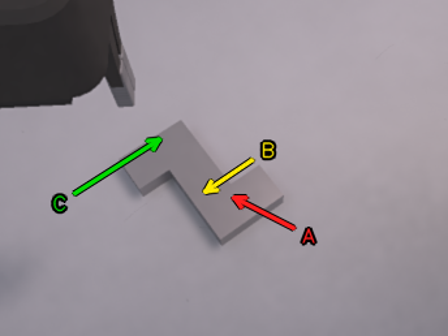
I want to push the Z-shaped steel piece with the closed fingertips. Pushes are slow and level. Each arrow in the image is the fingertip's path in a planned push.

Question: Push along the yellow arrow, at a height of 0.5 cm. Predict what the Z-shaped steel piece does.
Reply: It slides, and turns clockwise by about 20° (seen from above).
